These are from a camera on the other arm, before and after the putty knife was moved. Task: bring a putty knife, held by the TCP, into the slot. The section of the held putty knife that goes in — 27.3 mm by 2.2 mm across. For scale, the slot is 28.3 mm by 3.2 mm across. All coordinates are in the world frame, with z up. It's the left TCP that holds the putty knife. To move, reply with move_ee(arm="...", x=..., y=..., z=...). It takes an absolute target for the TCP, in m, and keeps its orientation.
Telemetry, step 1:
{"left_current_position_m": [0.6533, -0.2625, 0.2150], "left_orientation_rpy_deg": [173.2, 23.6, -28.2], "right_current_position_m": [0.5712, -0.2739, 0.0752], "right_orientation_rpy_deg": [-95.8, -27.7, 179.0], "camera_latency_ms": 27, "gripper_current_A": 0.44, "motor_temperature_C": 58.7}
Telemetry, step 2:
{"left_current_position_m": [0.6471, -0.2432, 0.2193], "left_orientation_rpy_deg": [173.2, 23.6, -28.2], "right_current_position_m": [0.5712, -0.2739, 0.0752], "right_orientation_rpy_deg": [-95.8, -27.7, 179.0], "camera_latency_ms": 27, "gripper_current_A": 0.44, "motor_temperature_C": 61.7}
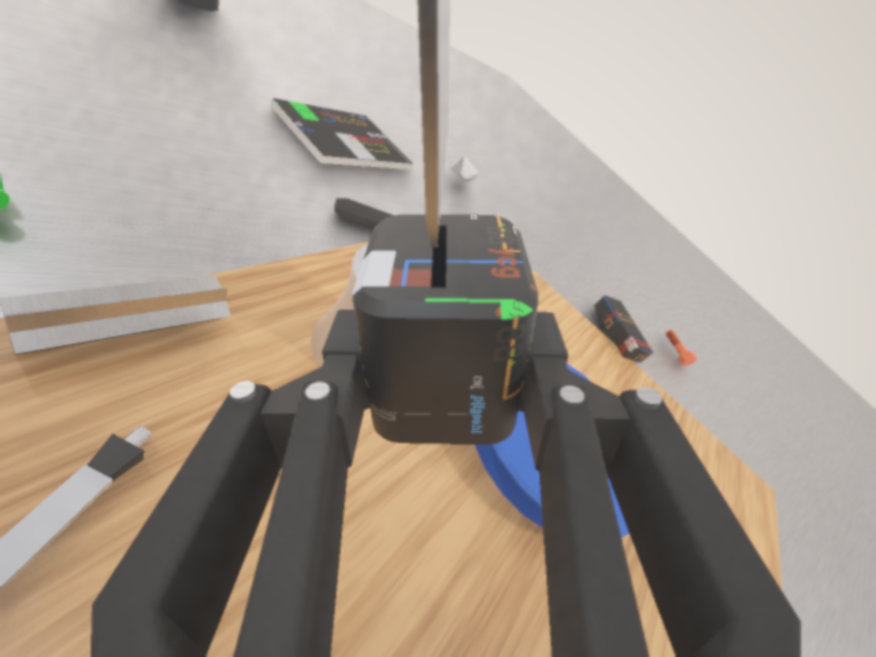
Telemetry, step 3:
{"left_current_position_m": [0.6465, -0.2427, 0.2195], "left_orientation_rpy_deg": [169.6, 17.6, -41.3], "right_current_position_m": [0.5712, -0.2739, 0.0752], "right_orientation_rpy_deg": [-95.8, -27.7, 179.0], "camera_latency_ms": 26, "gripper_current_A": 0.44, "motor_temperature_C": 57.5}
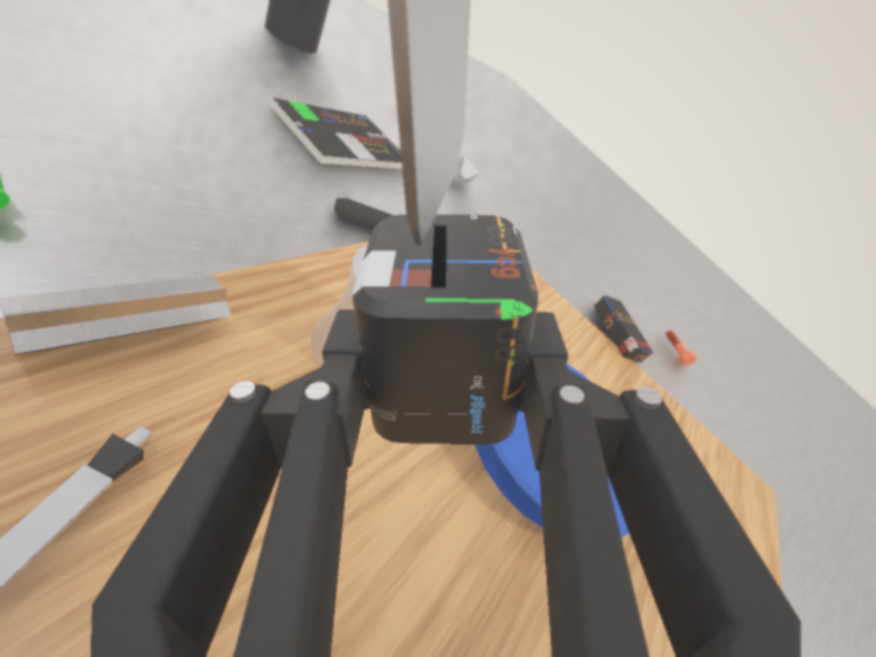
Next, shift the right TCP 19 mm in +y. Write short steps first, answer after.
Now at [0.5712, -0.2739, 0.0752]
Move by [0.0000, 0.0190, 0.0000]
x: 0.5712 + 0.0000 = 0.5712
y: -0.2739 + 0.0190 = -0.2549
z: 0.0752 + 0.0000 = 0.0752
Final answer: move_ee(arm="right", x=0.5712, y=-0.2549, z=0.0752)
